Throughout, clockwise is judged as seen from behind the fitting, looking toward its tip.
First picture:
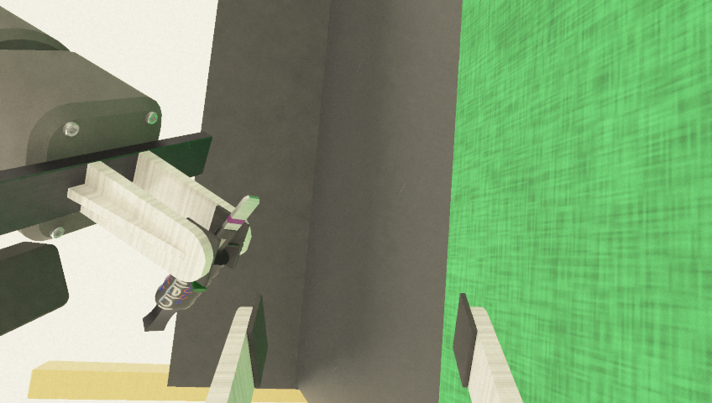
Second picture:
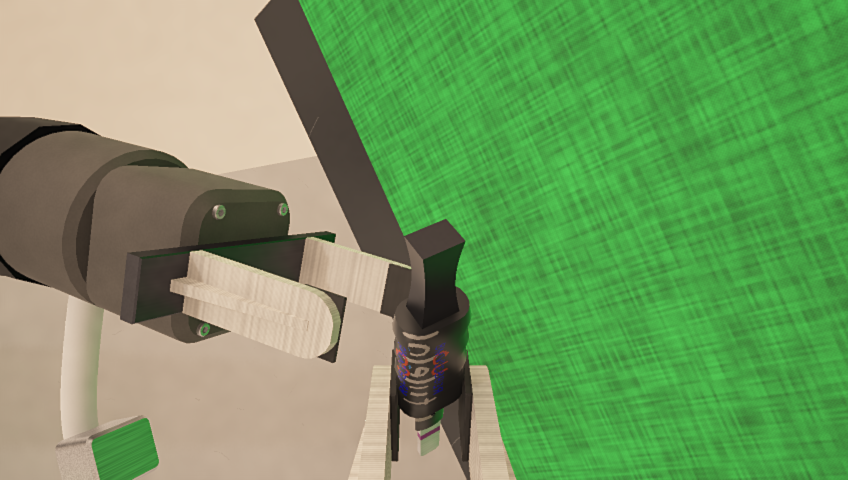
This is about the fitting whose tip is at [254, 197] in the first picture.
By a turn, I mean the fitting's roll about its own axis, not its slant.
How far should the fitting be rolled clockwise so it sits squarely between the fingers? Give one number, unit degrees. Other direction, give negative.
30
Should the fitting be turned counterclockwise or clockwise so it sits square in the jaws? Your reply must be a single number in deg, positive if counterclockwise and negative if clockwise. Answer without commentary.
-30
